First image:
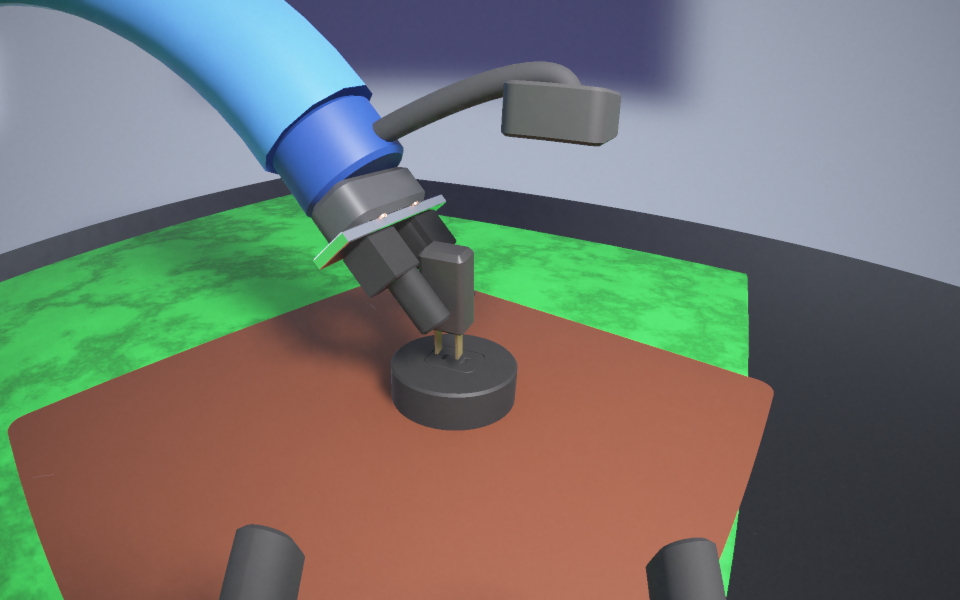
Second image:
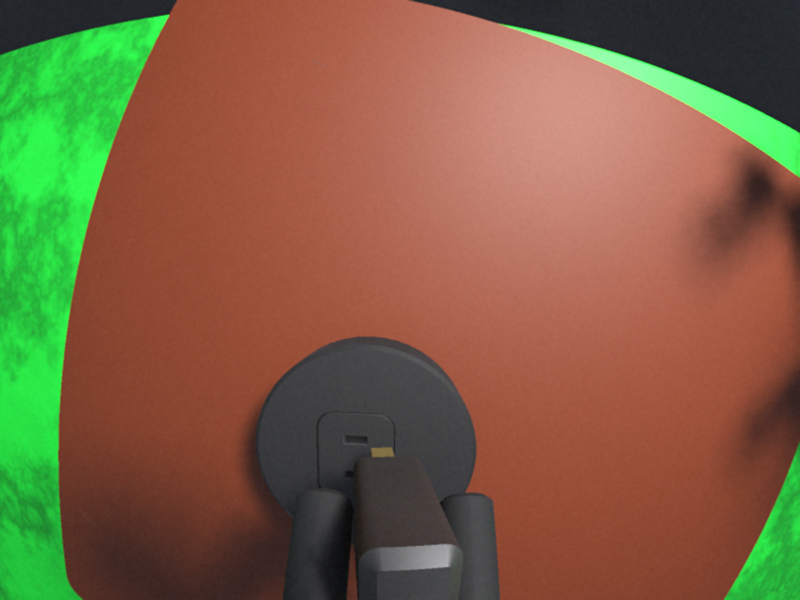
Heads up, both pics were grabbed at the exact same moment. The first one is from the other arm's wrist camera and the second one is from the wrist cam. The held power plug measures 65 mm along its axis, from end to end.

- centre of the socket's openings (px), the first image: (454, 358)
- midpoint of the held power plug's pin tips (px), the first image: (448, 354)
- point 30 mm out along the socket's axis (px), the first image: (456, 311)
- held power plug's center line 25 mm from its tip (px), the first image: (447, 316)
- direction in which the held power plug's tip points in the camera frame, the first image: [-0.01, 0.87, 0.49]
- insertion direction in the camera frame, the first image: [-0.04, 0.92, 0.38]
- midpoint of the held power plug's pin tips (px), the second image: (380, 468)
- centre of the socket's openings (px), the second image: (355, 458)
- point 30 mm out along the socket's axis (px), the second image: (343, 501)
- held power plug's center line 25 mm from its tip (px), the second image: (388, 506)
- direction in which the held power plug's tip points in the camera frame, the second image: [-0.11, -0.01, 0.99]
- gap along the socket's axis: 7 mm
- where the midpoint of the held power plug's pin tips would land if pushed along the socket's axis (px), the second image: (381, 459)
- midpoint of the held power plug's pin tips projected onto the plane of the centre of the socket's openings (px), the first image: (448, 364)
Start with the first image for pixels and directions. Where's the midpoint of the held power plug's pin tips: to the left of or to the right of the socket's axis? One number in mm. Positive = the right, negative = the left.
-4
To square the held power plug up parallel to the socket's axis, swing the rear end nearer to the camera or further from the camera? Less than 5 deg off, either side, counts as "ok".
further
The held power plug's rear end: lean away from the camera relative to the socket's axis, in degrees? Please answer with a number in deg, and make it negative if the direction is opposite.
-7
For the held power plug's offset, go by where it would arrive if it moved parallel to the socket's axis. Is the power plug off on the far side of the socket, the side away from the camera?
No
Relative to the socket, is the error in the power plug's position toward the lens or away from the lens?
Toward the lens
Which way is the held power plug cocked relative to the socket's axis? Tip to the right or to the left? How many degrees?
2 deg right
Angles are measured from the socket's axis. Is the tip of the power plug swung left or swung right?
It's swung right.
